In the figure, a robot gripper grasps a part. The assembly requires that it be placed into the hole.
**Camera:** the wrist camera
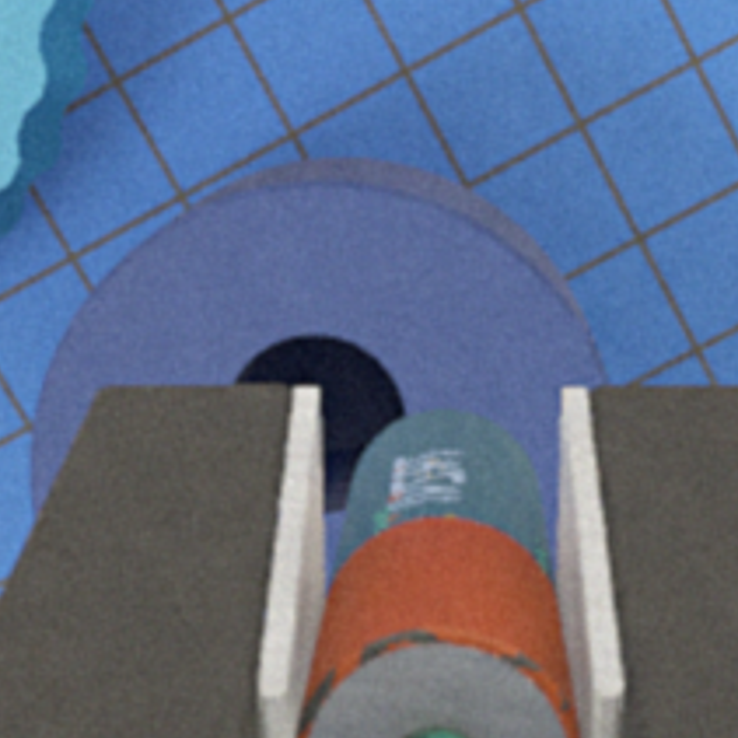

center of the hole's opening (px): (315, 425)
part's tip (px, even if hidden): (445, 501)
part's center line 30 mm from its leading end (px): (440, 658)
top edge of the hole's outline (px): (314, 333)
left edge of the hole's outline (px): (223, 425)
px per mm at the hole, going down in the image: 14.6
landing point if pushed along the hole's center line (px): (447, 413)
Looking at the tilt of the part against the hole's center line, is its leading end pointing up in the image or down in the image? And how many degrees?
0°
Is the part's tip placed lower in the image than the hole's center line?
no
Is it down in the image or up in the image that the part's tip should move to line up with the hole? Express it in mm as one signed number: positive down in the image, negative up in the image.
0.8
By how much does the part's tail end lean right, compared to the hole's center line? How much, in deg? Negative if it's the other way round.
0
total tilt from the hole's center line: 0°
